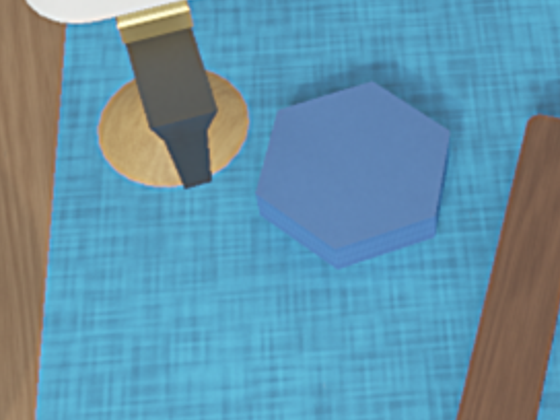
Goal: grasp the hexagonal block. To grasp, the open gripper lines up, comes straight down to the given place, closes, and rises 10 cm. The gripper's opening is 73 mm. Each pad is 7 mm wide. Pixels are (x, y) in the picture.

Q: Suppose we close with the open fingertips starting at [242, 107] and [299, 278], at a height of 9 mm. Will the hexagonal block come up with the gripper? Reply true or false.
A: false
